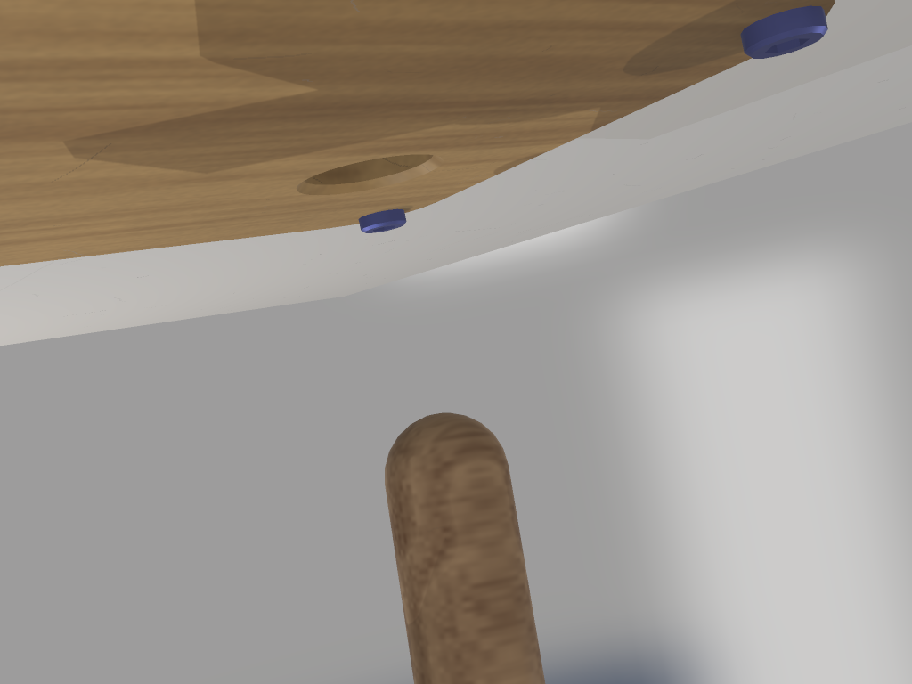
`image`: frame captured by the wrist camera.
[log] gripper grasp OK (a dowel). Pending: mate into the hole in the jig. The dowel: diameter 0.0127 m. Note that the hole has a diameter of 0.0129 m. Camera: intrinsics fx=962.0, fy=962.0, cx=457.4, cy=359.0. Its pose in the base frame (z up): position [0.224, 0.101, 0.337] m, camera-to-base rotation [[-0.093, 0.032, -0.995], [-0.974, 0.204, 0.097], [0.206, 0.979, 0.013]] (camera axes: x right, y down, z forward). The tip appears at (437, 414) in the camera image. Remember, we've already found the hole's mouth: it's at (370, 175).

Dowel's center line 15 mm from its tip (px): (460, 563)
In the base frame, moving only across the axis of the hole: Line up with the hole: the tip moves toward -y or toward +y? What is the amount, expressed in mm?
+y, 1.0 mm
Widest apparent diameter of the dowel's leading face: 24 px
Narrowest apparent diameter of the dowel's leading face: 3 px
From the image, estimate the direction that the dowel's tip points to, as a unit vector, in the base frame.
[-0.17, -0.03, -0.98]
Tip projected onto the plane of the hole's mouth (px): (388, 180)
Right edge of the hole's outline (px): (435, 162)
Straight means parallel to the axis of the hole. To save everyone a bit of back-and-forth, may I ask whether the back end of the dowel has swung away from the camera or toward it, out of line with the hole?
Toward
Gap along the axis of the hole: 24.4 mm
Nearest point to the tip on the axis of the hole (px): (422, 421)
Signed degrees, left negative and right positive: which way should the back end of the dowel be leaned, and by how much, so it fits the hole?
+3.0°
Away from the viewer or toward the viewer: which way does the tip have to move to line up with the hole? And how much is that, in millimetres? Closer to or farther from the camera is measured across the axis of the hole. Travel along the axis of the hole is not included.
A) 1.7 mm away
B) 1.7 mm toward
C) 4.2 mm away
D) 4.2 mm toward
D
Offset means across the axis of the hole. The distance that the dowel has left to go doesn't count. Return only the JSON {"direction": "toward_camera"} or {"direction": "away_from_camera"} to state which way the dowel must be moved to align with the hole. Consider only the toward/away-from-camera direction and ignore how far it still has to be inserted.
{"direction": "toward_camera"}
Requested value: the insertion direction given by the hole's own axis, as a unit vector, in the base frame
[0.00, 0.00, -1.00]
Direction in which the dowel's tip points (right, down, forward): [-0.16, -0.97, 0.16]
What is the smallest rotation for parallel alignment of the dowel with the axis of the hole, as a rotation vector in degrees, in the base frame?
[2, -10, 0]
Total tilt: 10.0°
